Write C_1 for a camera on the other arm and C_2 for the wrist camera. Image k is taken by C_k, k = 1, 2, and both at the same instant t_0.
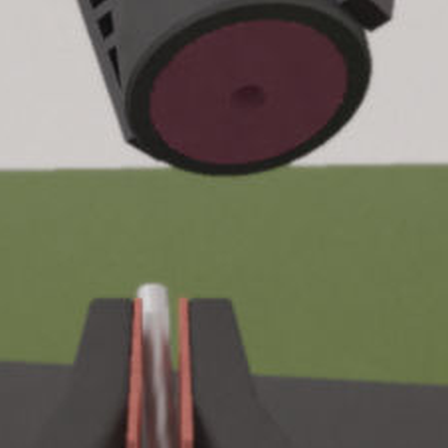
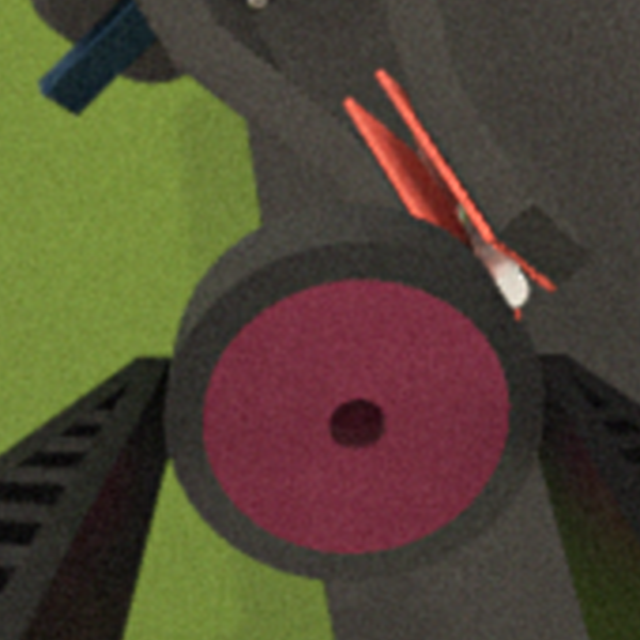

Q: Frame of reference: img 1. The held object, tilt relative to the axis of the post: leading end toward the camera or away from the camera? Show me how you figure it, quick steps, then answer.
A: Leading end at (247, 99)
10 mm back along its center line: (240, 52)
If it were straight, that would be at (242, 49)
The difference has a component of 2.6 px away from the camera
At about 4.21 px/mm, that's 2.6 / 4.21 = 0.6 mm
Its tail end leans asin(0.6 / 10) = 3° that way, so its leading end points toward the camera
So: Toward
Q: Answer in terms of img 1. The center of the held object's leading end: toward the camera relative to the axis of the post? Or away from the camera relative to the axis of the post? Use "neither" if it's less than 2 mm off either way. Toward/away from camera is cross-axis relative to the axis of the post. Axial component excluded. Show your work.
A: Img 1: leading end at (247, 99), post at (152, 291)
Img 2: leading end at (346, 368), post at (510, 290)
Let g be the gap along the axis, d the offset away from img 1's camera, and s the offset to the right in img 1
s ≈ 18.7 mm
In img 1 it looks 29.7 mm out along the axis: 0.88 g - 0.48 d + 0.03 s = 29.7
In img 2 it looks 0.0 mm out along the axis: 0.36 g + 0.92 d + 0.19 s = 0.0
Solving: g = 25.6 mm, d = -13.9 mm
So: Toward
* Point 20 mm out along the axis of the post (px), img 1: (144, 191)
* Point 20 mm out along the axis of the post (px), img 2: (535, 342)
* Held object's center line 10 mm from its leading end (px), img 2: (353, 405)
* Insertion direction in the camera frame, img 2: [-0.06, -0.23, 0.97]
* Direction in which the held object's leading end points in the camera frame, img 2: [-0.12, -0.26, 0.96]
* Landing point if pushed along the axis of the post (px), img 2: (344, 296)
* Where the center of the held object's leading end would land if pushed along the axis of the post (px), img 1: (263, 235)
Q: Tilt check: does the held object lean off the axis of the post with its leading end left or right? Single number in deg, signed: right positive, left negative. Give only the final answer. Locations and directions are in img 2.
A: -3
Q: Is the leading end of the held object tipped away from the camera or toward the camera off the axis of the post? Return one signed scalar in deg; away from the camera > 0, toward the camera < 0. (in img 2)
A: -2
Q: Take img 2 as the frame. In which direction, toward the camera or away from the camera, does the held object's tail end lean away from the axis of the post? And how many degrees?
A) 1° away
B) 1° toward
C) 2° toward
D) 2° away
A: D
